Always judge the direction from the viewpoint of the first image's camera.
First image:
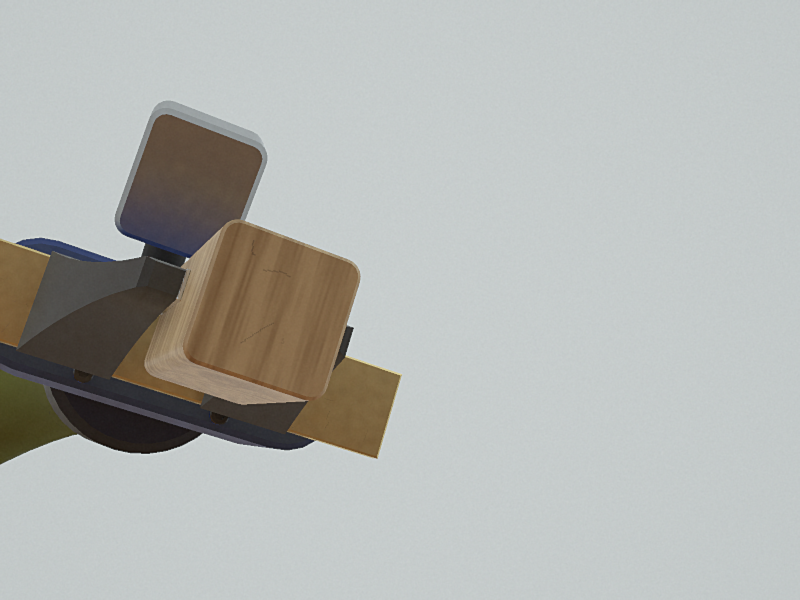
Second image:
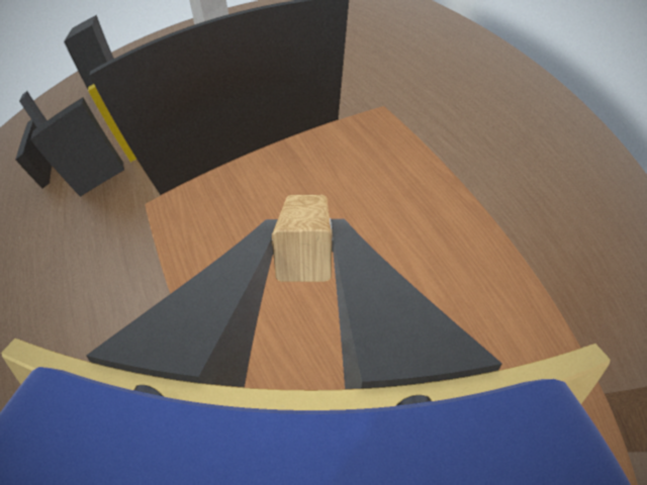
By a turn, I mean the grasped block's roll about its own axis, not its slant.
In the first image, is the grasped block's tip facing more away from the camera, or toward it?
Toward
